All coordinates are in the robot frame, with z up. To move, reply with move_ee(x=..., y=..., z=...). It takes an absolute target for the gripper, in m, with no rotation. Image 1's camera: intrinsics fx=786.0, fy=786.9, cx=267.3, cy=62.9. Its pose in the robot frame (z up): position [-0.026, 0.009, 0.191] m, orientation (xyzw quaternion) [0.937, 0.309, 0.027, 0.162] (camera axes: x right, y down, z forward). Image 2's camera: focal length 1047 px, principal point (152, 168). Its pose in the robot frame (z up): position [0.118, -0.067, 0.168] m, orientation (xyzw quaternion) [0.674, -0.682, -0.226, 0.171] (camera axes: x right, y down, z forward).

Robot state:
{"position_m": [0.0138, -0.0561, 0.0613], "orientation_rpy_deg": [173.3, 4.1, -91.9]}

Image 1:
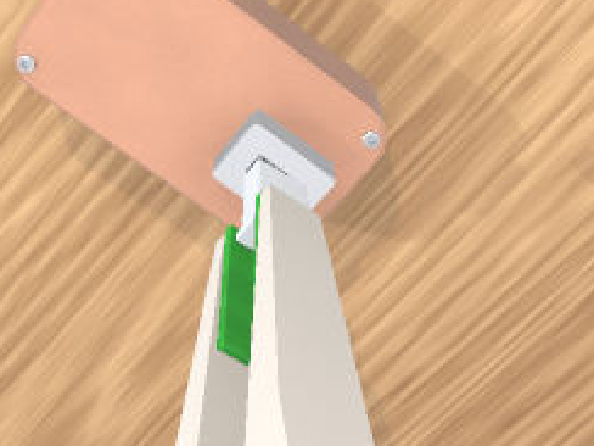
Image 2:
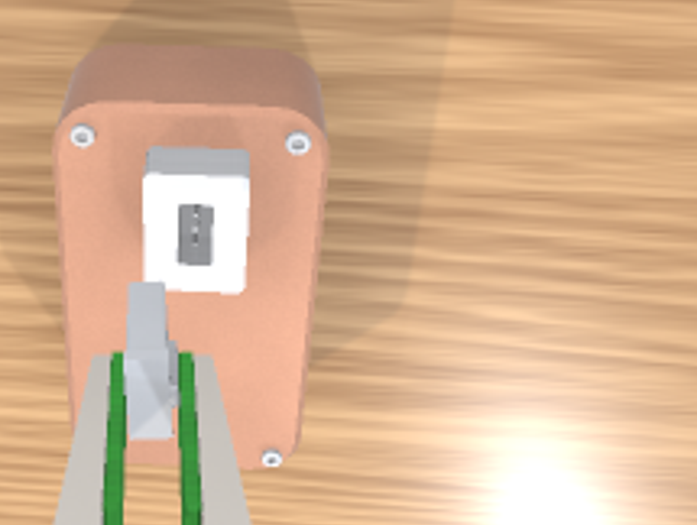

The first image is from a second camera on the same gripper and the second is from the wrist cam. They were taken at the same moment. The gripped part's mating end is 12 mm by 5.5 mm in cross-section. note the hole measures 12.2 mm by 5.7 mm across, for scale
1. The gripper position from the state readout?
[0.0138, -0.0561, 0.0613]

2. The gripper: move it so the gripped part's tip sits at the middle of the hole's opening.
move_ee(x=0.0173, y=-0.0626, z=0.0456)

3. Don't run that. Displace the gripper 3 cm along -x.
move_ee(x=-0.0162, y=-0.0561, z=0.0613)
